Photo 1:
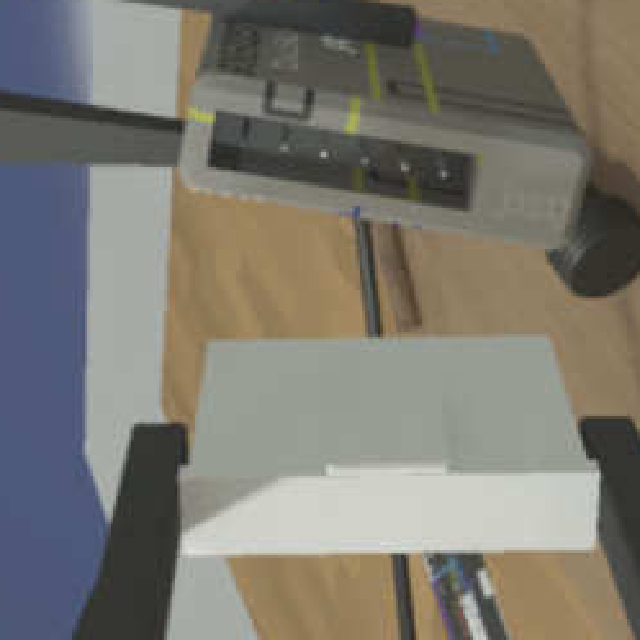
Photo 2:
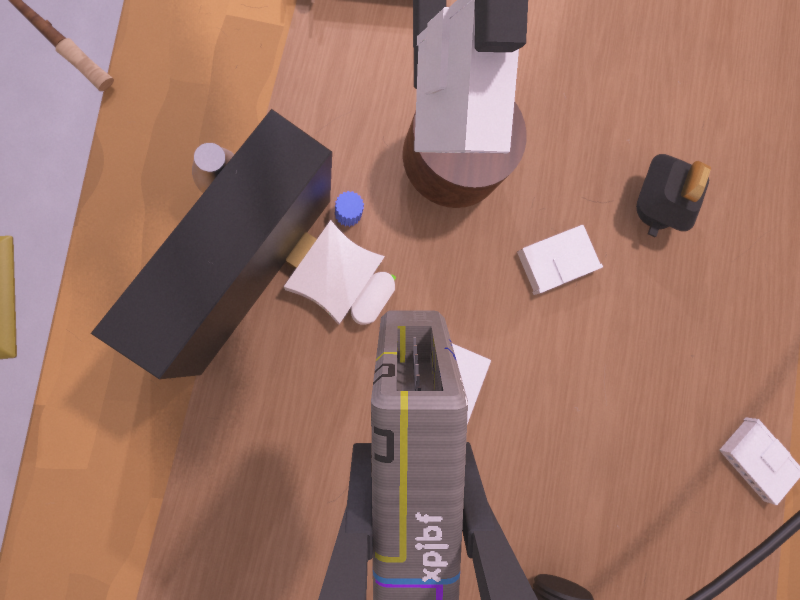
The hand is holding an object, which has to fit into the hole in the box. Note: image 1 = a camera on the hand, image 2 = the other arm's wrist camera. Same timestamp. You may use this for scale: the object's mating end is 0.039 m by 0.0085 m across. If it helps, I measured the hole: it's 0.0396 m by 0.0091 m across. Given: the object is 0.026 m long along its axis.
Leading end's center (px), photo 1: (378, 368)
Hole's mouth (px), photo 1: (344, 161)
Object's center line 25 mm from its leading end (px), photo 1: (388, 506)
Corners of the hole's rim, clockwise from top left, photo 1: (215, 109), (483, 156), (470, 212), (206, 167)
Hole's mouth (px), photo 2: (416, 353)
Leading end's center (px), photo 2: (454, 152)
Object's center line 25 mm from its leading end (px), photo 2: (462, 23)
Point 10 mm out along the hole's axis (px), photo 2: (417, 311)
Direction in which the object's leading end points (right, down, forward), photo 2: [-0.03, 0.96, 0.27]
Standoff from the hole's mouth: 44.5 mm
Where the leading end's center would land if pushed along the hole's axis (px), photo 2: (447, 346)
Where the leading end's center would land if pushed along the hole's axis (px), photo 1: (363, 213)
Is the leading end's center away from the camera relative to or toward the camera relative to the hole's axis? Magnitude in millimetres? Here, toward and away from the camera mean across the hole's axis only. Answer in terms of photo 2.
Away, 4.9 mm
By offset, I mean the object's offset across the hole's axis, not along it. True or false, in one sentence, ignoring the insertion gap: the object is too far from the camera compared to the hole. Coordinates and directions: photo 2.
True, it is too far from the camera.
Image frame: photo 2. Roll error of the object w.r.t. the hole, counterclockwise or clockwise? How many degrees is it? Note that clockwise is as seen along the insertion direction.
Counterclockwise, 12°
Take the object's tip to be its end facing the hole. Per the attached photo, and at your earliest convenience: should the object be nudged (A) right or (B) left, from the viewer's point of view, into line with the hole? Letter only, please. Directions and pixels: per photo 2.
B
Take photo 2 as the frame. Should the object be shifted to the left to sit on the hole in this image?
Yes
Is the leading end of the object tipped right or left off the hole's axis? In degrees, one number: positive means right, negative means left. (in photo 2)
-2
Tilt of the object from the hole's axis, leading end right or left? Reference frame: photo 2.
Left
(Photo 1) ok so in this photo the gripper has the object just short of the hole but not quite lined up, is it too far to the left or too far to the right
too far to the right
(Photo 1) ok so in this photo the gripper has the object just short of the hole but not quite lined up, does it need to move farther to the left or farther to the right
farther to the left
